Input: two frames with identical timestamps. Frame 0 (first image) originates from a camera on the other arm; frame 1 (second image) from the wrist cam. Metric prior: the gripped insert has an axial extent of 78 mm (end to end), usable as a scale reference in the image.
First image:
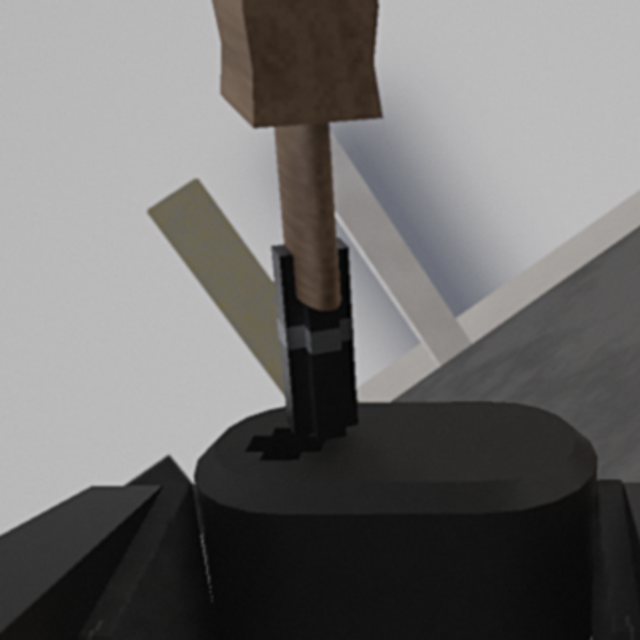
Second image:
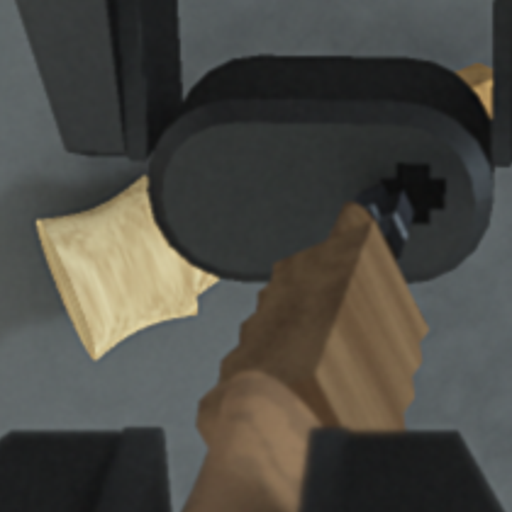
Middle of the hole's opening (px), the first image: (286,443)
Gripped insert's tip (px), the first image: (323,425)
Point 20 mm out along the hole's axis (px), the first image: (255,163)
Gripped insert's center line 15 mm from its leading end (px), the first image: (308,226)
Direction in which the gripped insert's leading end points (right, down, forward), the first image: [-0.04, 0.87, 0.49]
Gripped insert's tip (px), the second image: (383,211)
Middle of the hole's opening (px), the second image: (413,194)
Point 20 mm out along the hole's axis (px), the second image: (400,284)
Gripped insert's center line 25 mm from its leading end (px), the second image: (348,306)
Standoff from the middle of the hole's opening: 1 mm
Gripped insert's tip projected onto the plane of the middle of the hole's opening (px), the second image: (383,208)
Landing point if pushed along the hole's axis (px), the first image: (324,435)

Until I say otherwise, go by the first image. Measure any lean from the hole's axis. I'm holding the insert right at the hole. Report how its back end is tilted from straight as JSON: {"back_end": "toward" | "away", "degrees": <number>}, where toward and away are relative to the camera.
{"back_end": "toward", "degrees": 5}

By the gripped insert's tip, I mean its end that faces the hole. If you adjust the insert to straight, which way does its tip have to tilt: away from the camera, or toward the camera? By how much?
Toward the camera, 5 degrees

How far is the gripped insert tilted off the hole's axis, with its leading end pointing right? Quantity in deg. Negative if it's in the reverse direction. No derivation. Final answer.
-1

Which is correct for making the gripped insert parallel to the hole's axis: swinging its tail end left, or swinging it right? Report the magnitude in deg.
1 deg left

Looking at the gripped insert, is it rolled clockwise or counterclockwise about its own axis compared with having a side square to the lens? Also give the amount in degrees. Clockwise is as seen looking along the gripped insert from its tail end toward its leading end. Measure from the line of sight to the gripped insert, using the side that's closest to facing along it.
15 deg counterclockwise

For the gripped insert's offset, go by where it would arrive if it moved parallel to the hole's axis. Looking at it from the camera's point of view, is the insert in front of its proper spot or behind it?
behind

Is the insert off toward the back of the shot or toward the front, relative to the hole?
Toward the back

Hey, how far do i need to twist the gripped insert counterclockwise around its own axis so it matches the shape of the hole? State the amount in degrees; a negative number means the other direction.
-26

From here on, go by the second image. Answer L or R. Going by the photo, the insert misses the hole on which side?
L

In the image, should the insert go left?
No
